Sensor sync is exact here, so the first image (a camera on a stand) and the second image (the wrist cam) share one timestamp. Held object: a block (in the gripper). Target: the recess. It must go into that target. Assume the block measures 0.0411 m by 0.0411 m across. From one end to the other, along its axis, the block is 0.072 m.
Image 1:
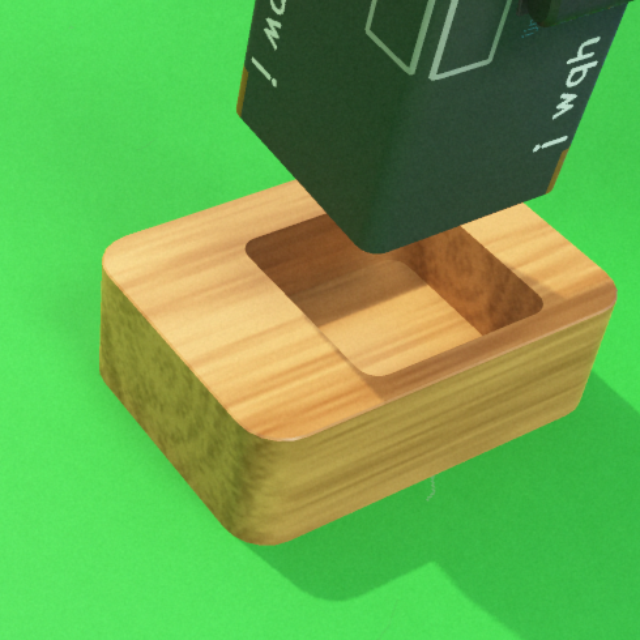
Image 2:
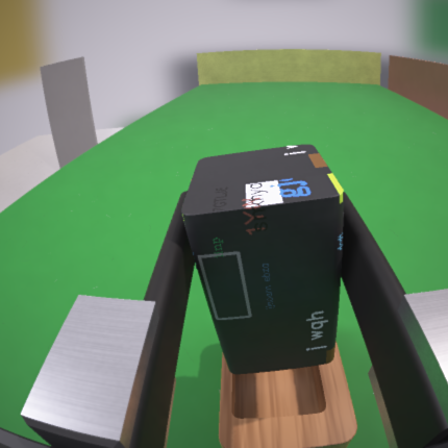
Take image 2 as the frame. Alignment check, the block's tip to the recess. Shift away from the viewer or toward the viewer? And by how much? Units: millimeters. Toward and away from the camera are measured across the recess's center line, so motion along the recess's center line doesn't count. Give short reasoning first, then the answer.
Image 2: leading end at (277, 330), recess at (276, 378)
Image 1: leading end at (394, 147), recess at (393, 275)
Let g be the gap along the axis, d the offset away from image 2's camera, and s the offset to the right in image 2
s ≈ -0.7 mm
In image 2 it looks 20.7 mm out along the axis: 0.51 g + 0.86 d = 20.7
In image 1 it looks 21.0 mm out along the axis: 0.78 g - 0.38 d + 0.49 s = 21.0
Solving: g = 30.3 mm, d = 6.1 mm
=> toward, 6.1 mm
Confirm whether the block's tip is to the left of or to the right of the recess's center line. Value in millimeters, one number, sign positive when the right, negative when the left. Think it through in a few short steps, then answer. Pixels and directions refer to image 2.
Leading end at (277, 330), recess at (276, 378)
Gap along the axis ≈ 30.2 mm
Pushed straight in, it lands at (275, 367)
Its miss has a component of 1.5 px to the left
Scale that way ≈ 2.08 px/mm
Offset = 1.5 / 2.08 = 0.7 mm
=> -0.7
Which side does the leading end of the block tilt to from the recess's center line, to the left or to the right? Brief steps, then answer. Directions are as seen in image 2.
Leading end at (277, 330)
50 mm back along its center line: (266, 233)
If it were straight, that would be at (280, 232)
The difference has a component of 14.4 px to the left
At about 3.06 px/mm, that's 14.4 / 3.06 = 4.7 mm
Its upper end leans asin(4.7 / 50) = 5° that way, so its leading end points to the right
=> right
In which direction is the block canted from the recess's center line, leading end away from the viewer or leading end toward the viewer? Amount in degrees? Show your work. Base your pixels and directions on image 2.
If it were straight, the block would be seen about 39° from end-on
It's seen about 39° from end-on
Its upper end leans 39 - 39 = 0°
=> 0°
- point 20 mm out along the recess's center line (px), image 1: (412, 186)
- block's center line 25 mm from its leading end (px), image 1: (430, 20)
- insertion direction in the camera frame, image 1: [-0.08, 0.67, 0.74]
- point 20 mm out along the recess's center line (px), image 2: (278, 355)
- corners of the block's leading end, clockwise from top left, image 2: (230, 301), (317, 290), (335, 362), (228, 375)
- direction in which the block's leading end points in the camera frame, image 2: [0.14, 0.89, 0.44]
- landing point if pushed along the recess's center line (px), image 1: (366, 285)
